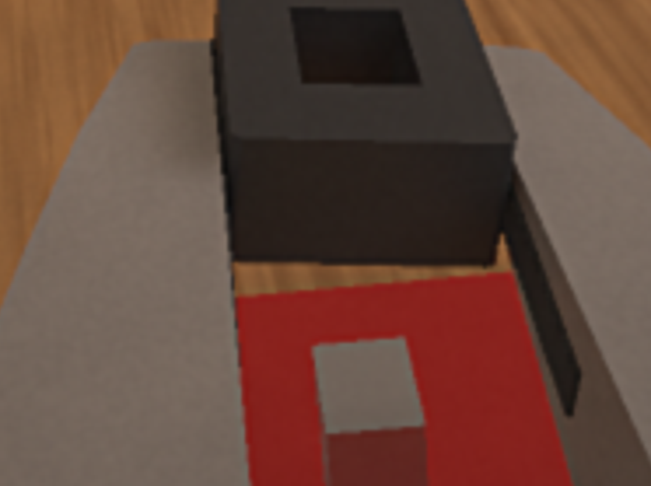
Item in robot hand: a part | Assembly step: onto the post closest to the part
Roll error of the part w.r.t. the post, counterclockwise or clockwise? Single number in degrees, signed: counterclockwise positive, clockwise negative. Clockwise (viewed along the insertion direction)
-1

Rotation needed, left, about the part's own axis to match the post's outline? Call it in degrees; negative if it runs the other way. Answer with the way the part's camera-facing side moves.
-1

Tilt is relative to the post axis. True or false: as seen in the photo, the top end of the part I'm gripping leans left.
False

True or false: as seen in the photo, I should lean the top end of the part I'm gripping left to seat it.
True

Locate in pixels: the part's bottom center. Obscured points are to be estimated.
(341, 164)

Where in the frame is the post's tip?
(366, 384)

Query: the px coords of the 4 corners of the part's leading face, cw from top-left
(210, 76), (438, 81), (499, 271), (223, 265)

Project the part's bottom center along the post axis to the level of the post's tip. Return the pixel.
(357, 385)

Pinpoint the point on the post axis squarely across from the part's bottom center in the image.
(351, 163)
